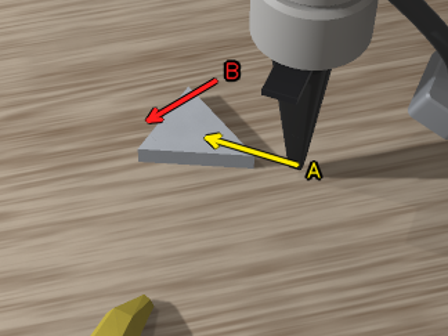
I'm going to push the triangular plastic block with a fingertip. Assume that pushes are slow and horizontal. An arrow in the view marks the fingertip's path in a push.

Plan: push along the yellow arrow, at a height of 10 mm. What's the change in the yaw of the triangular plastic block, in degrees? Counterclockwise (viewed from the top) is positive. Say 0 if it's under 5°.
-26
